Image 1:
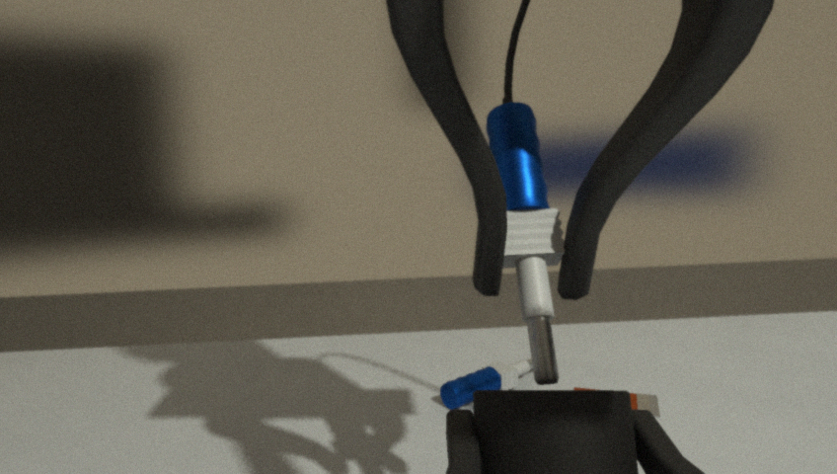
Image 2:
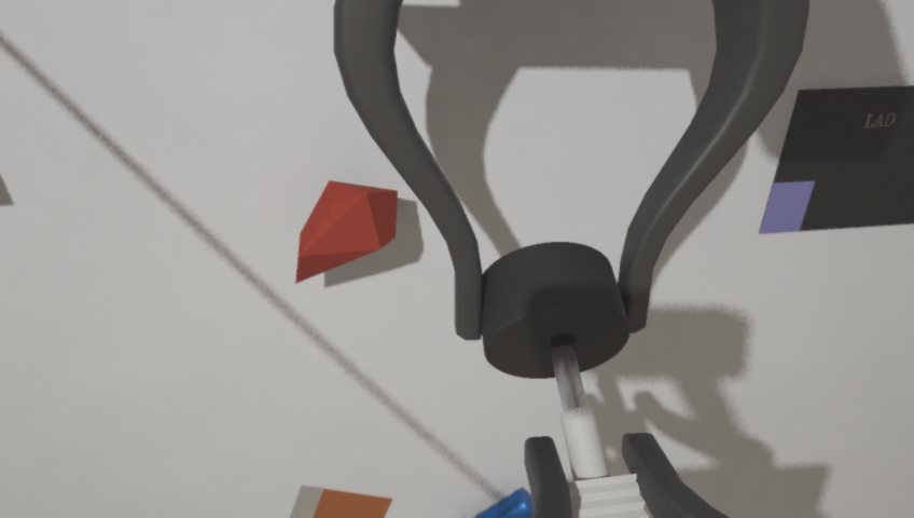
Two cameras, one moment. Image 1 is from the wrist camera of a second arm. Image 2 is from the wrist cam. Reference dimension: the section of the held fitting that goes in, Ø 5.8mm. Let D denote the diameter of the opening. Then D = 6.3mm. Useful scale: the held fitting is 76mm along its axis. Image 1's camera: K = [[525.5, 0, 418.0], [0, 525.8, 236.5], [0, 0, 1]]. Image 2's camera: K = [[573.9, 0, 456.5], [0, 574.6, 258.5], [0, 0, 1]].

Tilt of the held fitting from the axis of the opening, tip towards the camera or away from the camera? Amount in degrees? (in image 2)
Towards, 7°
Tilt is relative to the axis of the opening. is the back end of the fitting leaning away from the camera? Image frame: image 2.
yes
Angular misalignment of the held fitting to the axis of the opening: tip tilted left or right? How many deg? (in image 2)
Left, 1°
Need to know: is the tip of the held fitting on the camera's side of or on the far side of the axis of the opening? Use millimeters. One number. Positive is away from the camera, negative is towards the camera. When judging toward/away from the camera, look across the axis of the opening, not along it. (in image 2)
1.4
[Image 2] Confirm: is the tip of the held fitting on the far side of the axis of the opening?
Yes
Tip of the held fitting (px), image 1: (547, 383)
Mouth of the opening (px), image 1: (548, 390)
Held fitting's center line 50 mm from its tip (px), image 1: (520, 195)
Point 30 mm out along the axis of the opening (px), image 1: (540, 265)
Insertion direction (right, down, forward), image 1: [0.00, 0.96, -0.27]
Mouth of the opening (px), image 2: (562, 340)
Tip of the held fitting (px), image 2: (561, 349)
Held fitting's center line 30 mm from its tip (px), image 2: (591, 478)
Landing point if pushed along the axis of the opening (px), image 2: (560, 343)
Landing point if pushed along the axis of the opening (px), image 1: (547, 390)
